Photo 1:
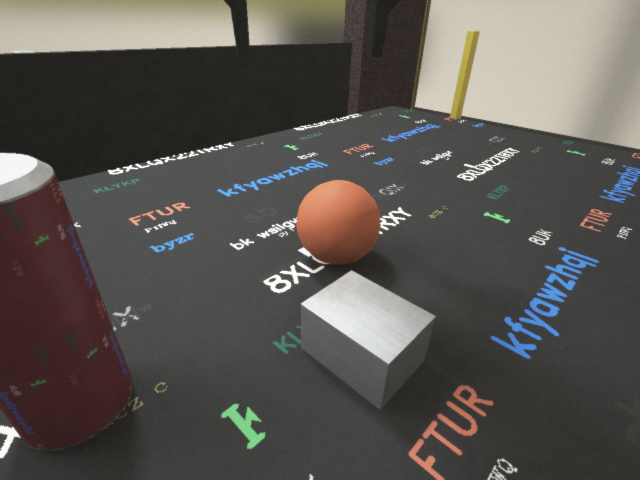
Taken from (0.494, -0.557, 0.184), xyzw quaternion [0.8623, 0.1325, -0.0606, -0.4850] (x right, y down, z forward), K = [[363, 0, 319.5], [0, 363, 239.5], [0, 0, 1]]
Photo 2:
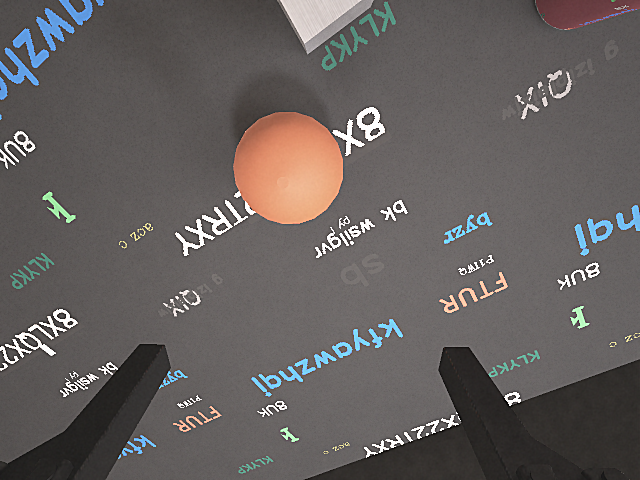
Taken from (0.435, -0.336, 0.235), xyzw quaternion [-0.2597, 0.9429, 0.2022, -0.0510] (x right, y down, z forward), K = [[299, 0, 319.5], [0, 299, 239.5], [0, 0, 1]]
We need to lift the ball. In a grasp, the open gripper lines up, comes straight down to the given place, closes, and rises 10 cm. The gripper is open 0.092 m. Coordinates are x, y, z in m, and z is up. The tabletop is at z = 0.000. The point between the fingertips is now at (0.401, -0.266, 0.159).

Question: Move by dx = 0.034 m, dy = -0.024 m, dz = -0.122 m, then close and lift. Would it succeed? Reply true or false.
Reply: true
